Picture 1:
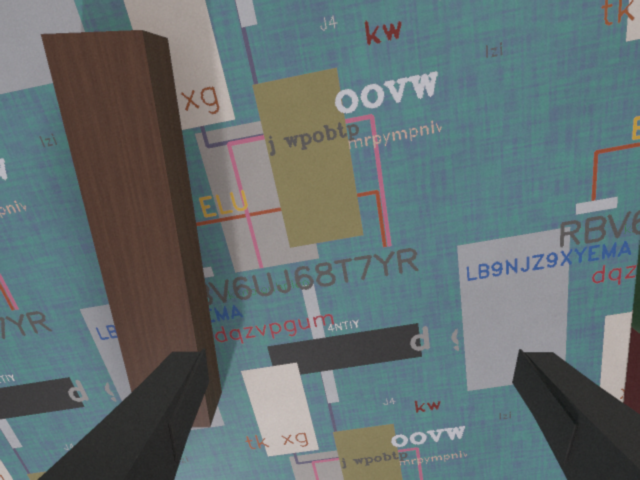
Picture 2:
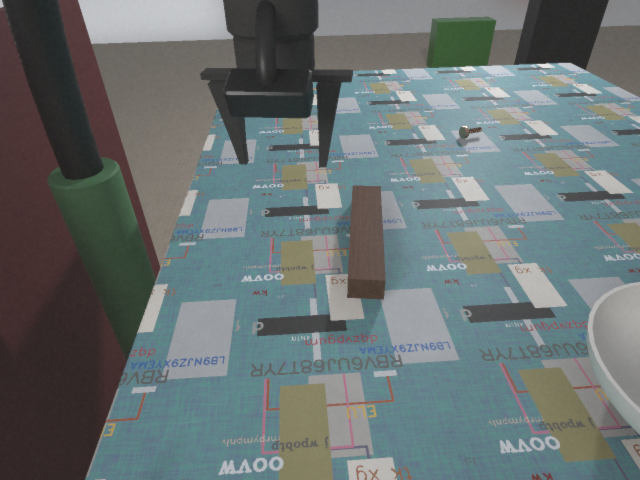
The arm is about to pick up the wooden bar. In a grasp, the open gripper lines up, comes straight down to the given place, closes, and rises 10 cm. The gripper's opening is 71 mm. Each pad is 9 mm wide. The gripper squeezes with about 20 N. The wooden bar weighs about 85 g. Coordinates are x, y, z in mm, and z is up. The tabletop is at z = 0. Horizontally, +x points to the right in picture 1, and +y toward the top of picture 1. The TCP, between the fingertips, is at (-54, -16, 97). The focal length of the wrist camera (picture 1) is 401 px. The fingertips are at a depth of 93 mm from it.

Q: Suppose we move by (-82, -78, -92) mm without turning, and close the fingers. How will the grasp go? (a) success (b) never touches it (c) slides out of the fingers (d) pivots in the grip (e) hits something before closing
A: a
